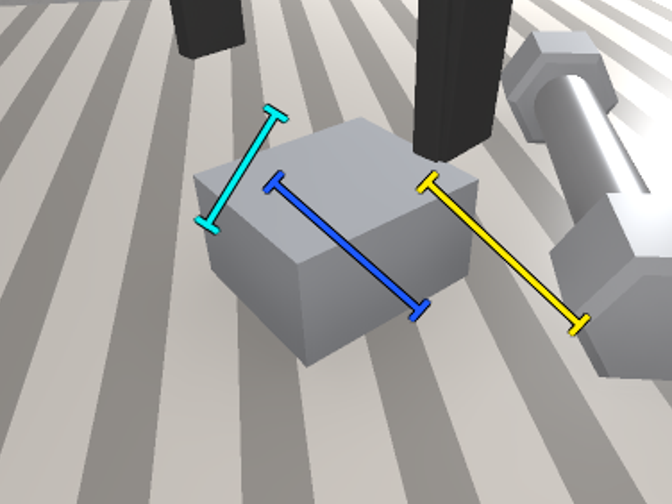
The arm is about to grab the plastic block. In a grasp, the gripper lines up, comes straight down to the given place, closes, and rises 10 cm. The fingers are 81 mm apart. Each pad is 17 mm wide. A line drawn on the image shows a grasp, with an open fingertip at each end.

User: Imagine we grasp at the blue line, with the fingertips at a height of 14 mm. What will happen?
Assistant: It's held firmly, and lifts cleanly.
